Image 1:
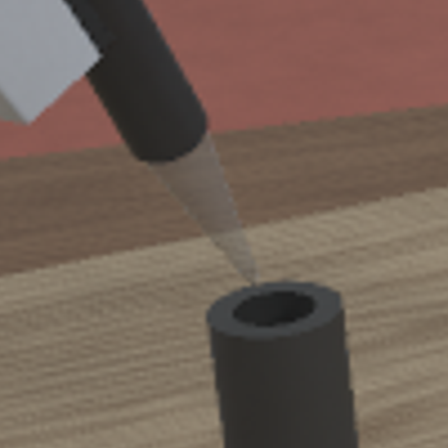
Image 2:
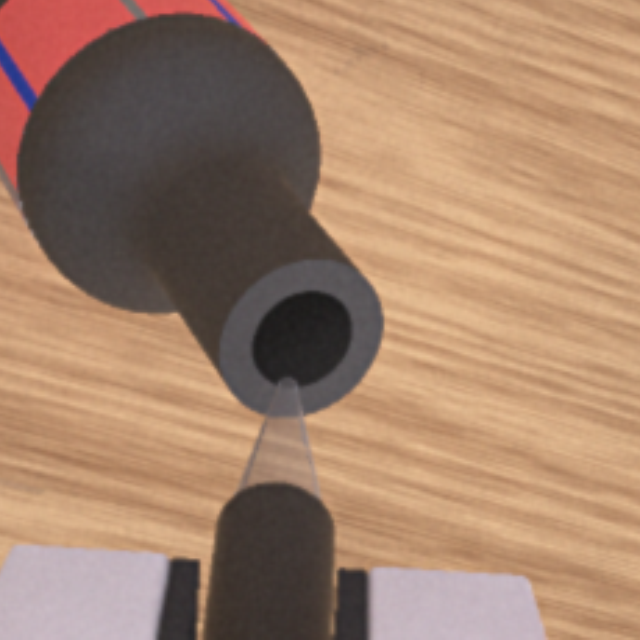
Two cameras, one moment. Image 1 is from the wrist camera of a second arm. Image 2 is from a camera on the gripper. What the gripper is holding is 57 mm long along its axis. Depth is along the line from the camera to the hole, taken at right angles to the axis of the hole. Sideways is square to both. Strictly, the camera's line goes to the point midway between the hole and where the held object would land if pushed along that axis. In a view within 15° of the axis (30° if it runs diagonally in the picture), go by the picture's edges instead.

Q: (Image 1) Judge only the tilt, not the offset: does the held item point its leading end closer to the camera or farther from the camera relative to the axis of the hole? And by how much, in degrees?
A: farther, 15°
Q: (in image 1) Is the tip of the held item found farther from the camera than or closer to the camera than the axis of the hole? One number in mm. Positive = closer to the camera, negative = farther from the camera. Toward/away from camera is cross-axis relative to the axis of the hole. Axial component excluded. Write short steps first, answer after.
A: Image 1: leading end at (253, 279), hole at (274, 308)
Image 2: leading end at (287, 385), hole at (302, 339)
Let g be the gap along the axis, d the offset away from image 1's camera, and s the offset to the right in image 1
s ≈ -1.7 mm
In image 1 it looks 3.2 mm out along the axis: 0.91 g + 0.41 d = 3.2
In image 2 it looks -2.9 mm across the axis (right is positive): 0.96 d + 0.3 s = -2.9
Solving: g = 4.6 mm, d = -2.5 mm
=> 2.5
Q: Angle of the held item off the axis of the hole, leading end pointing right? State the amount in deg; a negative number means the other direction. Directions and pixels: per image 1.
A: 18
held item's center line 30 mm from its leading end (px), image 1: (119, 47)
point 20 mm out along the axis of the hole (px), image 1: (251, 122)
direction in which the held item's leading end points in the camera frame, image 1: [0.27, 0.68, 0.68]
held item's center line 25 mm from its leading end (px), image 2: (271, 585)
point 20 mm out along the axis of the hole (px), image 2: (406, 478)
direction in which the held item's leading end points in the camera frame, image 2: [0.04, -0.33, 0.94]
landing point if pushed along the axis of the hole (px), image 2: (266, 355)
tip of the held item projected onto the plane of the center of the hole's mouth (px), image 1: (258, 321)
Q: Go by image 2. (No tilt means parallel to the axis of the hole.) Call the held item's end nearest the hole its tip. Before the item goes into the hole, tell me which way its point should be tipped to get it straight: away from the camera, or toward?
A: Toward
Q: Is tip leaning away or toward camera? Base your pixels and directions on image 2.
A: away
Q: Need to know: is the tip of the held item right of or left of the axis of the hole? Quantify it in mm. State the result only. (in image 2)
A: left, 2.9 mm
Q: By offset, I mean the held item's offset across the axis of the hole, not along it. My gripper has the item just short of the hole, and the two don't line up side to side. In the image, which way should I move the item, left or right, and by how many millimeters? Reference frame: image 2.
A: Right, 2.9 mm
